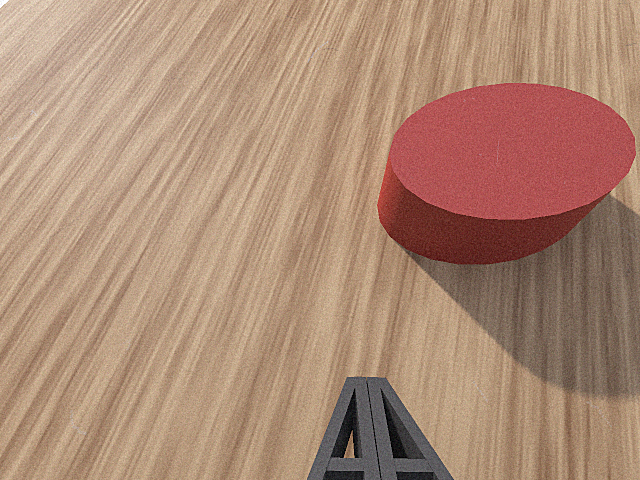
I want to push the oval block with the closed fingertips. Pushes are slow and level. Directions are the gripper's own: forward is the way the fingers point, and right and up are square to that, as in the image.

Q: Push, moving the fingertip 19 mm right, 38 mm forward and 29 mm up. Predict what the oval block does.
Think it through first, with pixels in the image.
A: The push goes from [364, 398] to [434, 202].
In the image, it goes mostly up.
The center of mass is at [496, 173]. Projected to the push's height, it's at [490, 184].
The push's line passes left of the center of mass.
Pushing up, left of the center of mass, turns it clockwise.
Answer: It slides, and turns clockwise by about 15° (seen from above).

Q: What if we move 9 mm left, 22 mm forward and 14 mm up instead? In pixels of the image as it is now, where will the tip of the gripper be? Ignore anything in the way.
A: [322, 283]

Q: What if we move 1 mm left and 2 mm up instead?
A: [362, 389]
